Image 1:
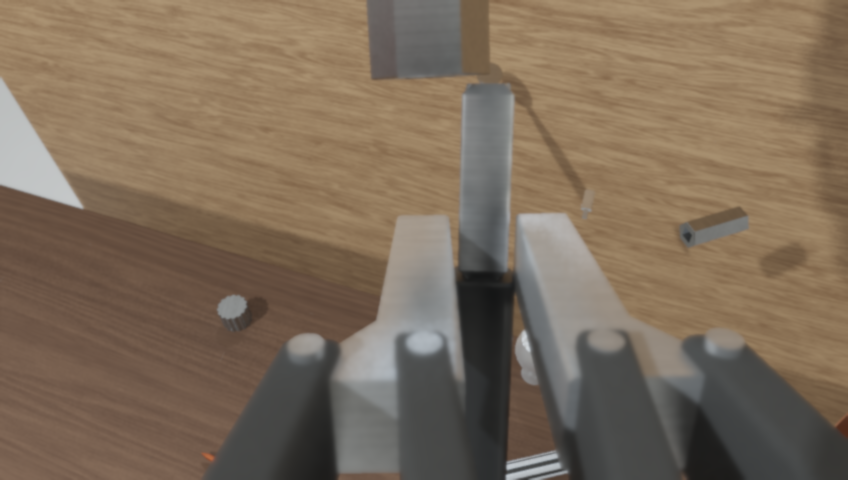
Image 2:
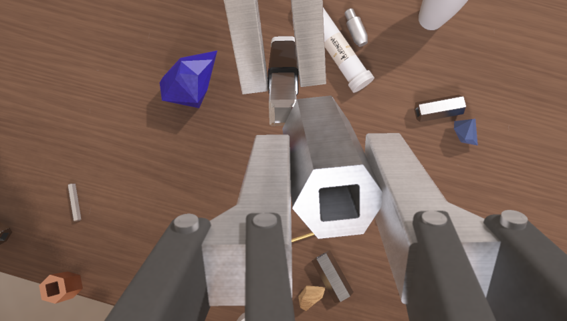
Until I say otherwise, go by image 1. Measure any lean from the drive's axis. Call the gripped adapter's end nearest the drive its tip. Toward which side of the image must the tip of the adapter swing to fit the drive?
Left

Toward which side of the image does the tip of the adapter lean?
Right

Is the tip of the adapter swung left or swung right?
It's swung right.

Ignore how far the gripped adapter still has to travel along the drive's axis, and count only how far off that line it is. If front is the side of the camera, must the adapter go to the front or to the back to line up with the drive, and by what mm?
To the front, 3.8 mm.

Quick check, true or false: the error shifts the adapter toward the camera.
False

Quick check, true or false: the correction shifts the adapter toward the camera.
True

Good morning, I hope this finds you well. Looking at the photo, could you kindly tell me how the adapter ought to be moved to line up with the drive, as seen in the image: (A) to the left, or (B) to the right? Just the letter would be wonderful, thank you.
B

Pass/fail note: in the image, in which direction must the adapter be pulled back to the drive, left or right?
Right
